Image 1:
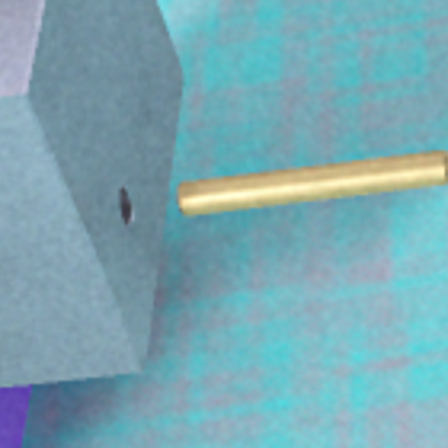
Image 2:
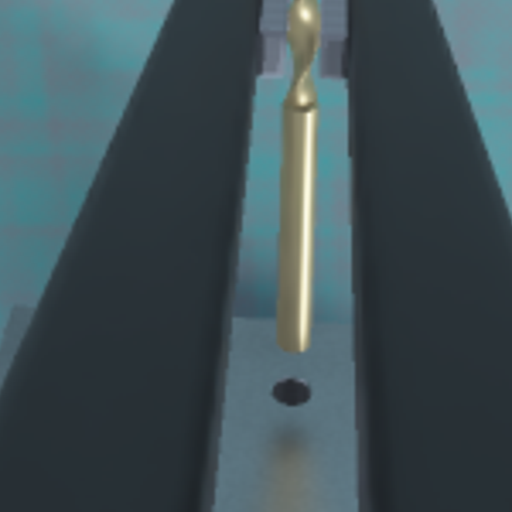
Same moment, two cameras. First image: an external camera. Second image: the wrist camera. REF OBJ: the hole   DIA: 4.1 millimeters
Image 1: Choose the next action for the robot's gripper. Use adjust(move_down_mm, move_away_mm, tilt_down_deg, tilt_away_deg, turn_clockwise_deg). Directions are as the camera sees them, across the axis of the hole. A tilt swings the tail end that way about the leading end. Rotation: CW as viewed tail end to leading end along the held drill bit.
adjust(0.0, 0.0, 0, 0, 0)
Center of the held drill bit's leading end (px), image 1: (180, 199)
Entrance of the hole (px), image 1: (126, 205)
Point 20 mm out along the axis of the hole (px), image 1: (313, 183)
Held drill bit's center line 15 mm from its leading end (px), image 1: (322, 182)
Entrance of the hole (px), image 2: (291, 391)
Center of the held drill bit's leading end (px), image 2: (293, 344)
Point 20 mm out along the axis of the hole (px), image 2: (297, 226)
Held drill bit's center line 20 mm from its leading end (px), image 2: (298, 175)
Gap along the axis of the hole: 5.9 mm
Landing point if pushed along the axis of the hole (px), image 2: (291, 391)
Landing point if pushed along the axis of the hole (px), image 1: (126, 206)

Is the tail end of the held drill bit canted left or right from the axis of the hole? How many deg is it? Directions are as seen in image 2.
0°
